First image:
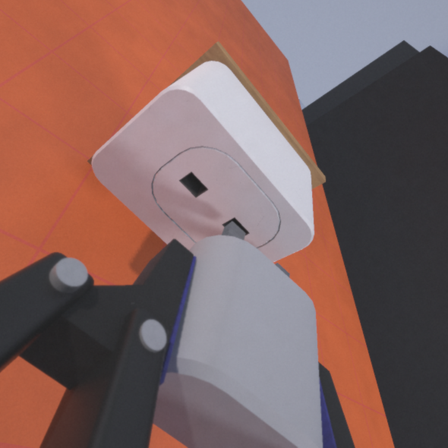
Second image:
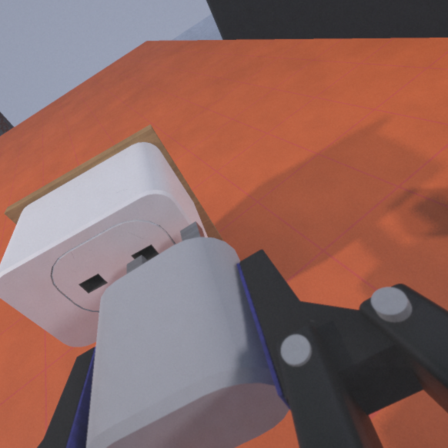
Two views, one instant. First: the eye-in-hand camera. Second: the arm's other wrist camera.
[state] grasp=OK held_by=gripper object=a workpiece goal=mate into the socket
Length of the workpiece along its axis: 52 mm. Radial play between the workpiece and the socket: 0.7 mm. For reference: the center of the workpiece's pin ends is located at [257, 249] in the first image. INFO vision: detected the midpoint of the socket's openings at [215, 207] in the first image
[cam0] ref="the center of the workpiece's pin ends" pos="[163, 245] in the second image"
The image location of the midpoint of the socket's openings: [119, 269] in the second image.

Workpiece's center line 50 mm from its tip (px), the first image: [225, 426]
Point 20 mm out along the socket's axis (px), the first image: [198, 250]
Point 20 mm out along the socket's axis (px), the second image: [120, 320]
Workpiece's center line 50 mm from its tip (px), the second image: [190, 428]
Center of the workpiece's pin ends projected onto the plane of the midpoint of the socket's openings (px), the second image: [161, 237]
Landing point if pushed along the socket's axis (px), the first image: [259, 241]

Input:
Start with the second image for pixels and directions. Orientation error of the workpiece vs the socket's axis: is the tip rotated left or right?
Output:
Right

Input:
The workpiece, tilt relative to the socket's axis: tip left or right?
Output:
Right

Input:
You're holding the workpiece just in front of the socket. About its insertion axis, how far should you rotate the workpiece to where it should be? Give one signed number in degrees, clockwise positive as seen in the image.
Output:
+6.0°

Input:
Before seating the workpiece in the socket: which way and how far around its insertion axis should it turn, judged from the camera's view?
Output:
clockwise 6.0°

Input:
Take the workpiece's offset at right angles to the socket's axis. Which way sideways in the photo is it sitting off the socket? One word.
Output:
right

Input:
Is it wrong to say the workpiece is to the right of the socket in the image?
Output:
No

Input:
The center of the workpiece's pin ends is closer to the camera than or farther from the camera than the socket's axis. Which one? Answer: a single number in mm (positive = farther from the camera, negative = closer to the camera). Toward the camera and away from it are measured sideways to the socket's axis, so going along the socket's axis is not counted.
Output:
-12

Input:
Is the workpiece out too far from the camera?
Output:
No
